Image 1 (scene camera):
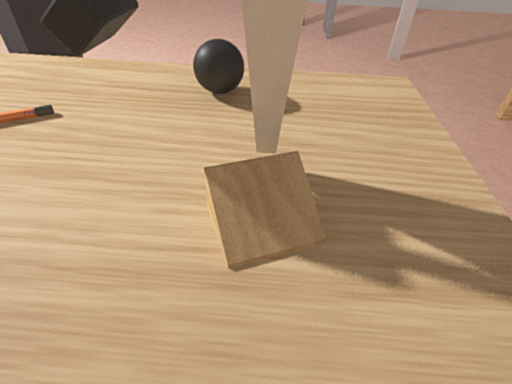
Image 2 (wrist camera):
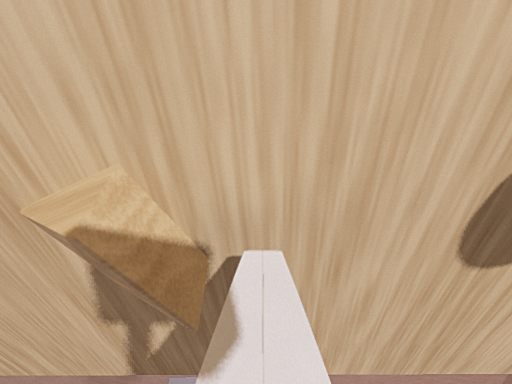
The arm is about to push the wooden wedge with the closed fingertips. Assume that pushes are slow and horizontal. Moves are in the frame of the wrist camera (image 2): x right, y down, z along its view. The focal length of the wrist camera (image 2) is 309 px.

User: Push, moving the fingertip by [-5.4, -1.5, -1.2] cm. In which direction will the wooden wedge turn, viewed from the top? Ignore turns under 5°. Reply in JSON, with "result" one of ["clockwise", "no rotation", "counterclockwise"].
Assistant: {"result": "counterclockwise"}

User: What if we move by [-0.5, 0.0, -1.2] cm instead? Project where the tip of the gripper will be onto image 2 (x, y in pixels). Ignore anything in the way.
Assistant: [247, 267]
